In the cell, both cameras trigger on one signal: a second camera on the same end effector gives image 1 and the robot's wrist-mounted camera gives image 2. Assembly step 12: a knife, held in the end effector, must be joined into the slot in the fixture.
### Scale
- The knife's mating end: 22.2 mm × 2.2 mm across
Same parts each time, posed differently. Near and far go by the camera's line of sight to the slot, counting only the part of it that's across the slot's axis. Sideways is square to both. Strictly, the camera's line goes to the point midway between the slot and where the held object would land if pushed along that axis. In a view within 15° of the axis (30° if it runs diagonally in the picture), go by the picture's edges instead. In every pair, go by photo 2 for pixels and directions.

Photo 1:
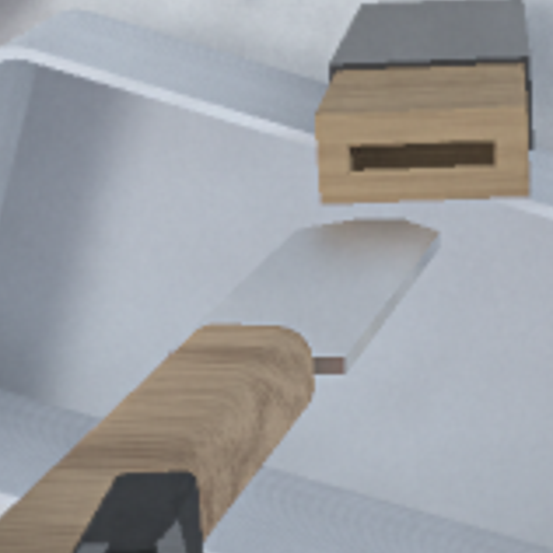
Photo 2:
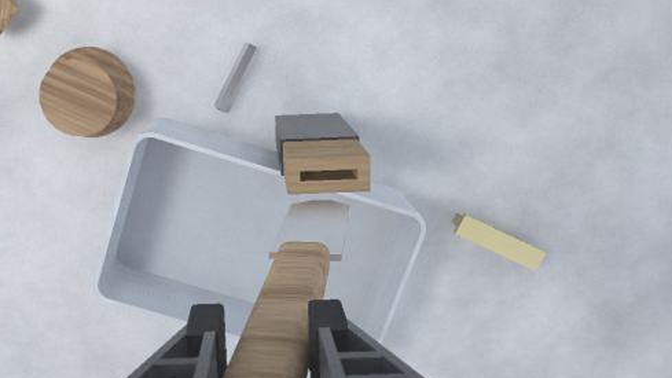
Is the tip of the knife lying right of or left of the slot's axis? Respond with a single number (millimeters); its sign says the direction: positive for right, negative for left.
-6.6
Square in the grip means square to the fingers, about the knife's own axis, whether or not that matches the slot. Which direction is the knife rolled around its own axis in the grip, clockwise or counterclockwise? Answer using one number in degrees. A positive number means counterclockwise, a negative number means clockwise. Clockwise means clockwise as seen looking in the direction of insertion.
0
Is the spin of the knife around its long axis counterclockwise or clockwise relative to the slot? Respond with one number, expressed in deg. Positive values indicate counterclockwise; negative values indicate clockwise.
0
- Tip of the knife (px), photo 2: (322, 201)
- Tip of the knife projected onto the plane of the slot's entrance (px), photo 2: (316, 185)
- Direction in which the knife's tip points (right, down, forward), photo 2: [0.20, -0.24, 0.95]

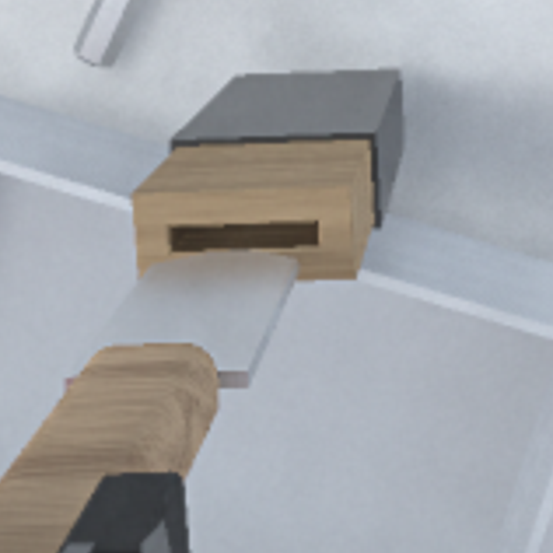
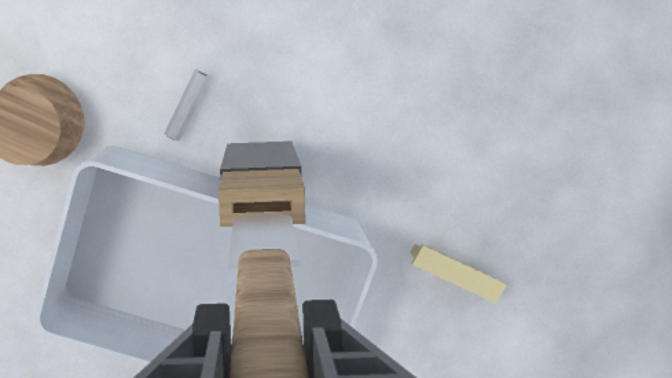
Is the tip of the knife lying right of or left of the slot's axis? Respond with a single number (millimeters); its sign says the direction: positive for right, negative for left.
0.0
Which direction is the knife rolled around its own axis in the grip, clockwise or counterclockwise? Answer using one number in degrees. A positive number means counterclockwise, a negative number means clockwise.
0
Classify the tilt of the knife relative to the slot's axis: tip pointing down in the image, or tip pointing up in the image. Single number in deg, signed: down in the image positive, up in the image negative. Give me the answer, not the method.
0
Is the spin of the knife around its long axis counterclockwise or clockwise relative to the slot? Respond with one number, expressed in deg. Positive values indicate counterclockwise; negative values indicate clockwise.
0
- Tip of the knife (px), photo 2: (262, 213)
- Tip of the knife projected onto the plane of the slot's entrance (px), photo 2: (262, 207)
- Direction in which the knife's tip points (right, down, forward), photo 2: [0.00, -0.19, 0.98]

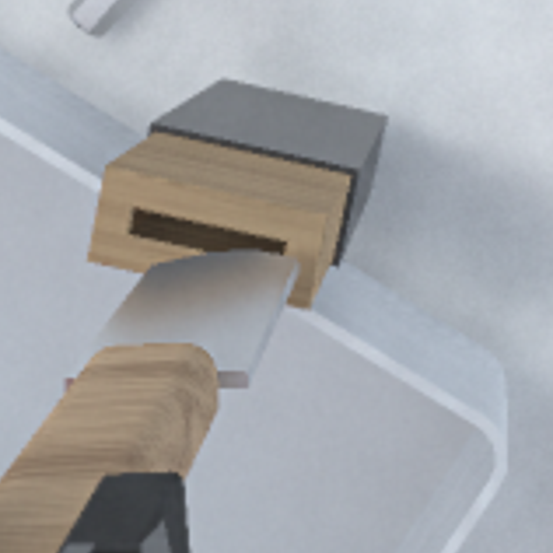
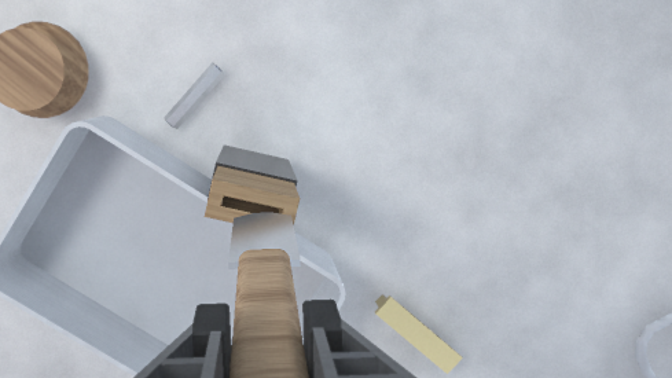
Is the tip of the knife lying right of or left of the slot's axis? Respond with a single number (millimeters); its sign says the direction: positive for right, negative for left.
4.1
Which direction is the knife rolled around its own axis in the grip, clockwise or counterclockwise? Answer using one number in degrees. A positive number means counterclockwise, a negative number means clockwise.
0
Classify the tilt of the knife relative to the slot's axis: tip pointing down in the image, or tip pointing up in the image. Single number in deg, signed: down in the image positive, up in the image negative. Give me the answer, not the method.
-3
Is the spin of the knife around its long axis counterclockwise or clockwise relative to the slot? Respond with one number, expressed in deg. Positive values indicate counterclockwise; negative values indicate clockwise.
15
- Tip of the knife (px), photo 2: (262, 213)
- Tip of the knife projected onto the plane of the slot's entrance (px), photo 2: (262, 213)
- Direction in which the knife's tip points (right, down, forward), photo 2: [0.00, -0.19, 0.98]

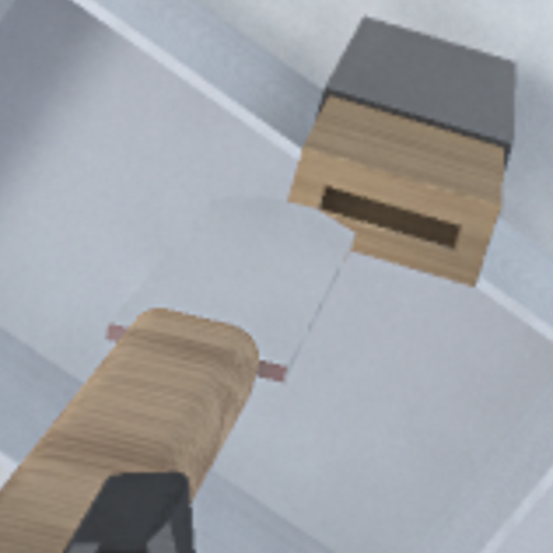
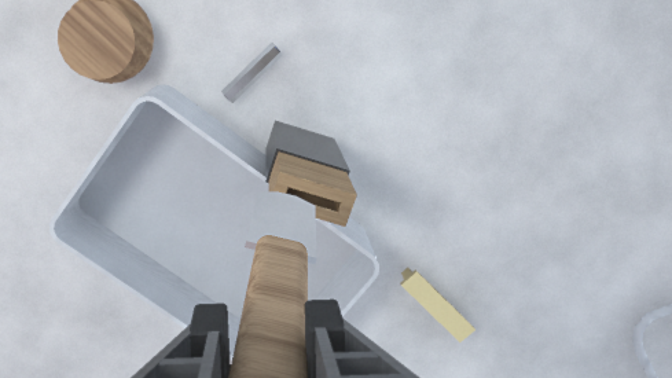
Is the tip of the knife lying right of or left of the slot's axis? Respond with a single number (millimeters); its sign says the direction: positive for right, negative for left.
-10.5
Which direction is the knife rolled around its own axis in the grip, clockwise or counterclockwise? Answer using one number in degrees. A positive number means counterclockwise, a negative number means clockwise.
-15
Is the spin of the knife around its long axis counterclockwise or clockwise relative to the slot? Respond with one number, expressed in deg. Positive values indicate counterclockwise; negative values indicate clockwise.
4
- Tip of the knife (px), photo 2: (286, 195)
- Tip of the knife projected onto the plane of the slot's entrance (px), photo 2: (284, 176)
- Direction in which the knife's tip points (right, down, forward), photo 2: [0.08, -0.26, 0.96]

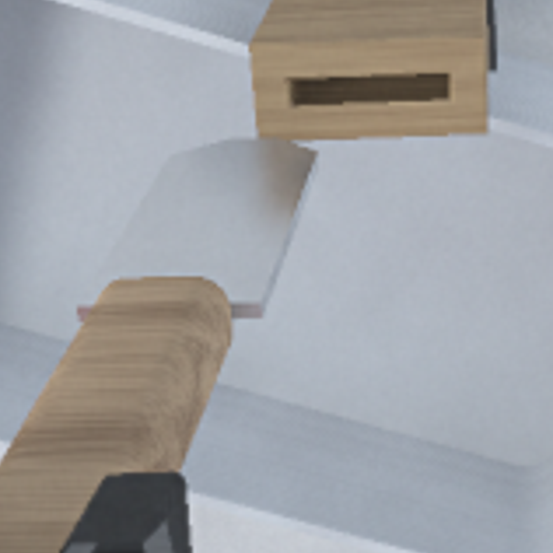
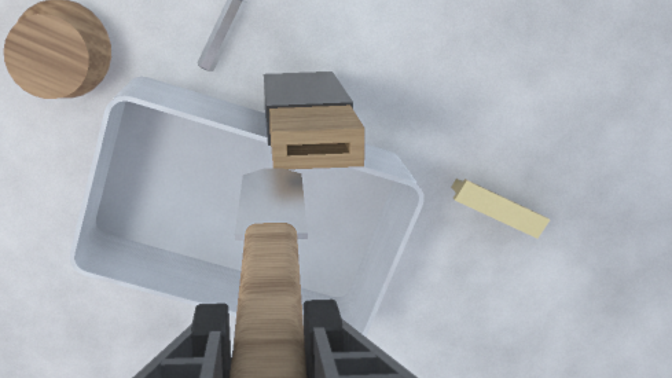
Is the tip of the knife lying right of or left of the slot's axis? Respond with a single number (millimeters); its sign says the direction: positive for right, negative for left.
-19.2
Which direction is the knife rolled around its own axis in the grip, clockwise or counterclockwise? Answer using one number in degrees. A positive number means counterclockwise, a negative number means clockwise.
0
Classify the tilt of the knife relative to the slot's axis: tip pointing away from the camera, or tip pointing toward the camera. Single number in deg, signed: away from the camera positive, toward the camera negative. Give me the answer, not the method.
-1
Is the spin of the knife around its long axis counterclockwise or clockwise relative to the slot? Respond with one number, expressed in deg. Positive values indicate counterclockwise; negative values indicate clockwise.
0
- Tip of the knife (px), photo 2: (272, 169)
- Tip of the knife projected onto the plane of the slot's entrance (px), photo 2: (272, 169)
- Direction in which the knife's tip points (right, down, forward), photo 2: [0.04, -0.35, 0.94]

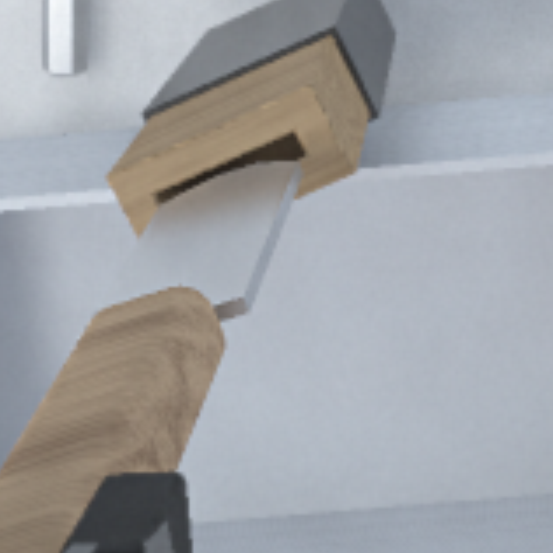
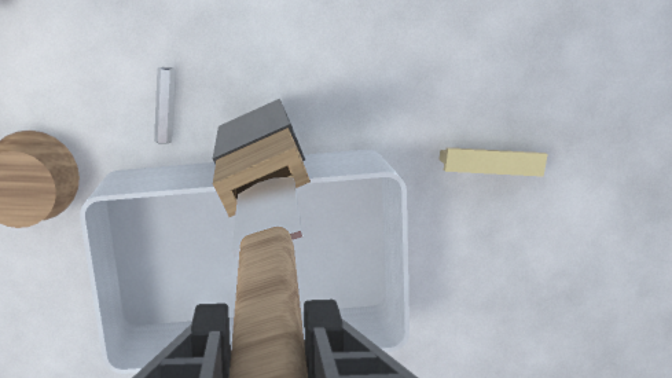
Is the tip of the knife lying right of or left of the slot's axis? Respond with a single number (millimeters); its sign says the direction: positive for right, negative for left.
1.8
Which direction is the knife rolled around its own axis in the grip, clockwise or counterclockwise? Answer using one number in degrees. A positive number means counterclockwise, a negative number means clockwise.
16
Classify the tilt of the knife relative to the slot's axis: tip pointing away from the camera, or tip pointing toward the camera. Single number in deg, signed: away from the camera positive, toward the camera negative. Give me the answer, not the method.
-3
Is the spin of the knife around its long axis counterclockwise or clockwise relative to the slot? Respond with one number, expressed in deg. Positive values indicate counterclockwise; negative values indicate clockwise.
-6
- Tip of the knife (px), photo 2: (266, 181)
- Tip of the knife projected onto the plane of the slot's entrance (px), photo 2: (266, 180)
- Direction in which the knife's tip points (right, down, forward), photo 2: [0.02, -0.30, 0.95]
